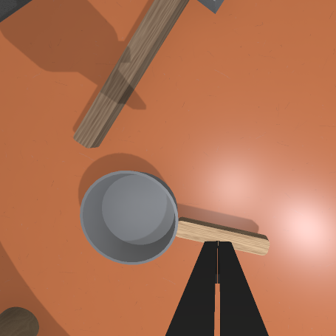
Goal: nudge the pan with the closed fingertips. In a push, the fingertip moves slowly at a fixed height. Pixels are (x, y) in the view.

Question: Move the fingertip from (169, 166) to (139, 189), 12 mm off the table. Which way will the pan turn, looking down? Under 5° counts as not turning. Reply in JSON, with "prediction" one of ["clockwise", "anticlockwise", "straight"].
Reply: {"prediction": "anticlockwise"}
